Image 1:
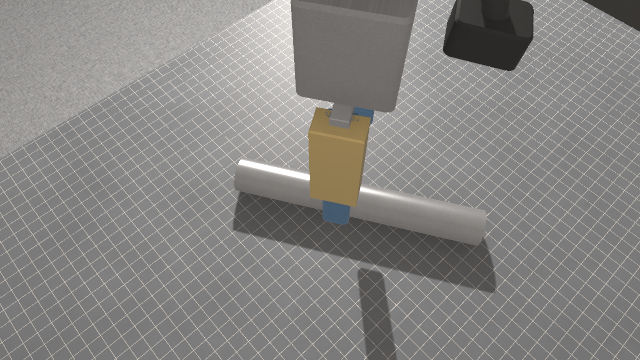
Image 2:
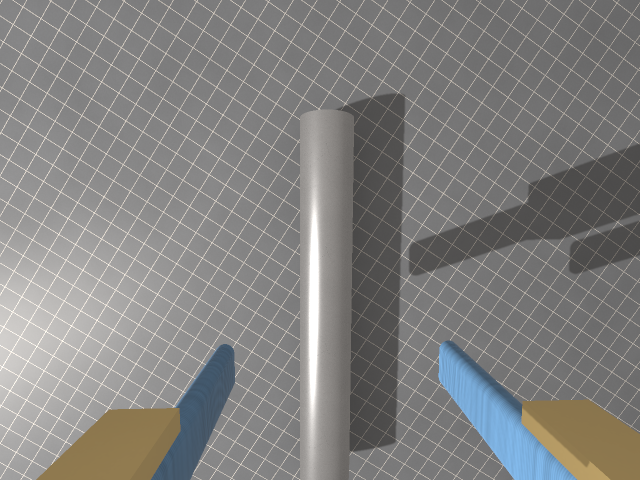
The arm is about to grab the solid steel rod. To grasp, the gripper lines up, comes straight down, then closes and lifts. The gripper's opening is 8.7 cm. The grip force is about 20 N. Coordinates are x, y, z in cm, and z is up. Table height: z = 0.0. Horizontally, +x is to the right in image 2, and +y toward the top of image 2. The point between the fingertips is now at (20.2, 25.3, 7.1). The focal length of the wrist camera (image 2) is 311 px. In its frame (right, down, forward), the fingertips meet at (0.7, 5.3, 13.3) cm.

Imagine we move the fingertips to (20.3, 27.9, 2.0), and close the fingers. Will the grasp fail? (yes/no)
yes
